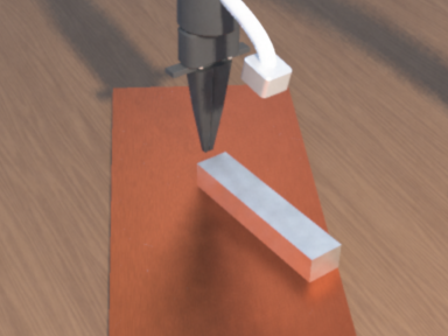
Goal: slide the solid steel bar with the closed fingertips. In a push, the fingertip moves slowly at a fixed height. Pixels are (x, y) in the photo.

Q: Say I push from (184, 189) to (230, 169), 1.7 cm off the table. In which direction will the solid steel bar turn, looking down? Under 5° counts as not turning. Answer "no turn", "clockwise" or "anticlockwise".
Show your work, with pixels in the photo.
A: In the photo, it goes mostly right.
The center of mass is at (264, 213).
The push's line passes above the center of mass.
Pushing right, above the center of mass, turns it clockwise.
Answer: clockwise
